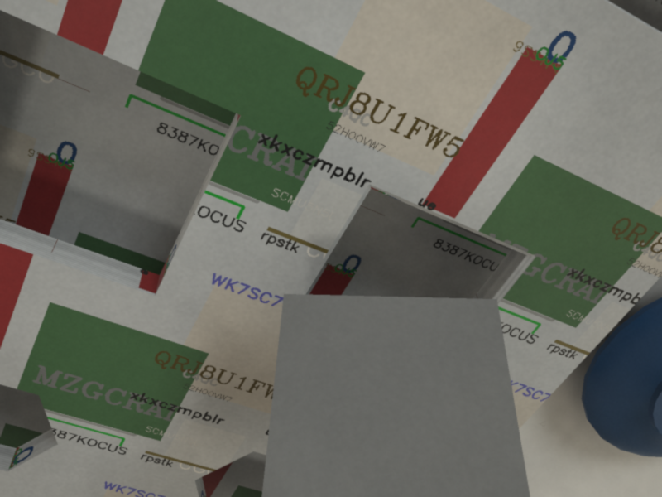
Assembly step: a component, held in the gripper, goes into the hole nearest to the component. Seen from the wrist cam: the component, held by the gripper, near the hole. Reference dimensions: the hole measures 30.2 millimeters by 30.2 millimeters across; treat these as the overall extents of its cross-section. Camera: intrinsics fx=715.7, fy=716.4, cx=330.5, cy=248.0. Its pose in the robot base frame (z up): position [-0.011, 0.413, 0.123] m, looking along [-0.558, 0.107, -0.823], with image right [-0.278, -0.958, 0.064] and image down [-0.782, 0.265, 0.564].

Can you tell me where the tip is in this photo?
(384, 359)
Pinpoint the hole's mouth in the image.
(405, 293)
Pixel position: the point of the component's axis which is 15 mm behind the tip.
(386, 447)
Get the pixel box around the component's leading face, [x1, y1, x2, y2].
[283, 293, 497, 414]
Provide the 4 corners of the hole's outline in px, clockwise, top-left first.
(371, 191), (528, 258), (433, 378), (287, 327)
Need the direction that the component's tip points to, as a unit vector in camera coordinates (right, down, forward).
[0.04, -0.71, 0.70]
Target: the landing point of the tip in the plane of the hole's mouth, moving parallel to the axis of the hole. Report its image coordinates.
(373, 299)
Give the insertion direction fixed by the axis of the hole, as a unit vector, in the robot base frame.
[0.00, 0.00, -1.00]
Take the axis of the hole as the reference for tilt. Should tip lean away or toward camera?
away
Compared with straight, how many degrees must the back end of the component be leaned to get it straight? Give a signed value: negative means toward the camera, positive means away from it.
-10°
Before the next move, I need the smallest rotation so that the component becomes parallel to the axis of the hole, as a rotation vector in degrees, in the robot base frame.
[8, 9, 0]
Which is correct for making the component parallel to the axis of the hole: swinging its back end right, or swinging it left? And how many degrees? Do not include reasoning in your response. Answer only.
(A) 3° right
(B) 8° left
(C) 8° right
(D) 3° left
C
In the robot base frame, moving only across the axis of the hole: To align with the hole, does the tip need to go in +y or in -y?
-y
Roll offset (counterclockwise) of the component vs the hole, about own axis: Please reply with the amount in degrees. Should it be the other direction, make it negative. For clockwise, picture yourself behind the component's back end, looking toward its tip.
28
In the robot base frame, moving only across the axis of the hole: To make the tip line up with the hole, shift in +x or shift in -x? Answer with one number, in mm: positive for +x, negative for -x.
-0.6
